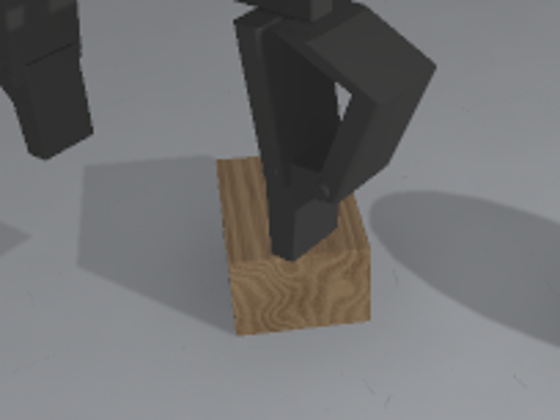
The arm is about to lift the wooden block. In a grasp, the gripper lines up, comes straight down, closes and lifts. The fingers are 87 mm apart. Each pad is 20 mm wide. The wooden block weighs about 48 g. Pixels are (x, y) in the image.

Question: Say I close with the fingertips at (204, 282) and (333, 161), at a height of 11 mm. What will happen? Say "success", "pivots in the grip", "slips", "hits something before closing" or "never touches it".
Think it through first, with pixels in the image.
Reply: Way in: a finger hits the wooden block at (226, 247).
Answer: hits something before closing
